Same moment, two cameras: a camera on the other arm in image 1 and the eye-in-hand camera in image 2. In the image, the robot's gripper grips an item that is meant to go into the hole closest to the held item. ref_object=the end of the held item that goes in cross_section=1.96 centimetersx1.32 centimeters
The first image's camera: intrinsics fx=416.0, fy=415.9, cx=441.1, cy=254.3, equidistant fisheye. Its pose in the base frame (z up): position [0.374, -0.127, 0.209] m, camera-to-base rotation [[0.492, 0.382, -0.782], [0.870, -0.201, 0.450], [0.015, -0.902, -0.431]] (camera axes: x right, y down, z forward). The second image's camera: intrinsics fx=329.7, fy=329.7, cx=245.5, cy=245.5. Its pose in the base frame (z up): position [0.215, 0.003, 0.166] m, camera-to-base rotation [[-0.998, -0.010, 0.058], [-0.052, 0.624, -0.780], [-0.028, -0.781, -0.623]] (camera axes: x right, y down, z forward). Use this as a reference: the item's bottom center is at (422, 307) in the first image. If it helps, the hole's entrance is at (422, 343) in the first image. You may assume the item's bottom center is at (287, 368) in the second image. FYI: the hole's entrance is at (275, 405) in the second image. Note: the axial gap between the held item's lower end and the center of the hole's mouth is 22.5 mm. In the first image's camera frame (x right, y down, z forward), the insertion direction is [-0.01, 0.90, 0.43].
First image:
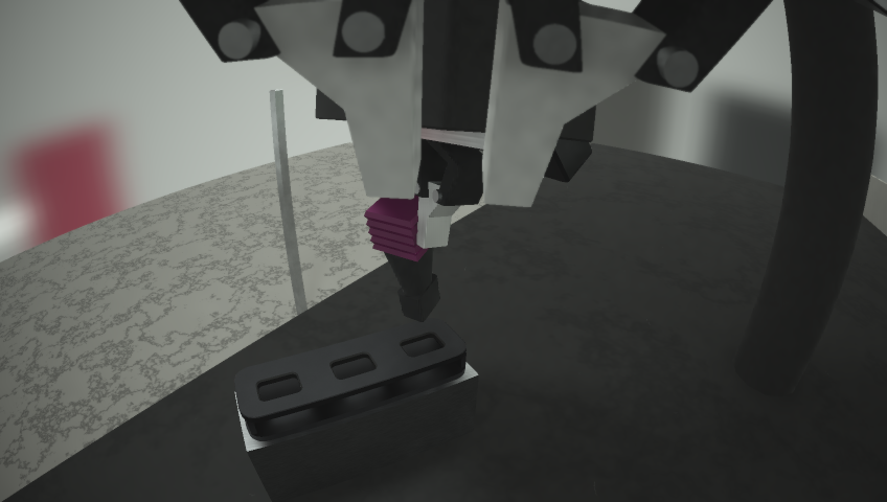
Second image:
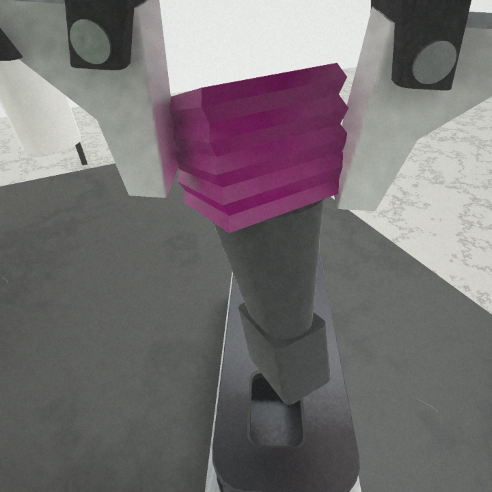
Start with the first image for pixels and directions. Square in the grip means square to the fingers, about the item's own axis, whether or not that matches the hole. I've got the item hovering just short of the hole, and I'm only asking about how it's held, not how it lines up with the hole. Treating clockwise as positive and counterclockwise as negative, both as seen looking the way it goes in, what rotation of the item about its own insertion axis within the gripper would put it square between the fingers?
29°

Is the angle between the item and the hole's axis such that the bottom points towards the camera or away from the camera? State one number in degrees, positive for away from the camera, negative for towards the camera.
14

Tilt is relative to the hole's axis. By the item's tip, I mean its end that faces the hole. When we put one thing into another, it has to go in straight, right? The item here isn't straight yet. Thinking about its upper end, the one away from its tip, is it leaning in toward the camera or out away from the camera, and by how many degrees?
In toward the camera, 14 degrees.

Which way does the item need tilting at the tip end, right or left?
Left

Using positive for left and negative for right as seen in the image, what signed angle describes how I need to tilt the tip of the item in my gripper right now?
7°

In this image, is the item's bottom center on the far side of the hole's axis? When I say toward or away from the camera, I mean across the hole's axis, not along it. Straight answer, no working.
yes

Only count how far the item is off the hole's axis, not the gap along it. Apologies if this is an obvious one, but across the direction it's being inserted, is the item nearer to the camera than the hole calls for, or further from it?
further

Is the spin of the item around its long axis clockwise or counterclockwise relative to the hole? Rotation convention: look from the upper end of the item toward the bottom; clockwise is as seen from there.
counterclockwise

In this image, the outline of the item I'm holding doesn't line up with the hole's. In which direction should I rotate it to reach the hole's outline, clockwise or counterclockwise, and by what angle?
Clockwise, 31°.

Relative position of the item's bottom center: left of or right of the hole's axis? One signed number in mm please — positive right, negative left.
0.1

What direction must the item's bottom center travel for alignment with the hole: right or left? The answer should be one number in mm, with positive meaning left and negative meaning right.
0.1
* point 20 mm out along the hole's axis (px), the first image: (421, 313)
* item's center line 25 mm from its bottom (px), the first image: (415, 272)
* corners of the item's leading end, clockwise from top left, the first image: (420, 292), (440, 298), (423, 323), (402, 315)
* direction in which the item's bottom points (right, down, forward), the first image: [0.10, 0.76, 0.64]
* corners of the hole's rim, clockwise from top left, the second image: (252, 371), (298, 373), (304, 445), (249, 443)
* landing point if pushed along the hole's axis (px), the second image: (284, 410)
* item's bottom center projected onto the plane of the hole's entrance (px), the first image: (422, 340)

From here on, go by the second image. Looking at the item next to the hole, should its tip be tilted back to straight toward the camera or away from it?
Its tip should be tilted back away from the camera.

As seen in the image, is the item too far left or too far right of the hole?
Too far right

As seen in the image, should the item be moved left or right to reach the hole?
Left
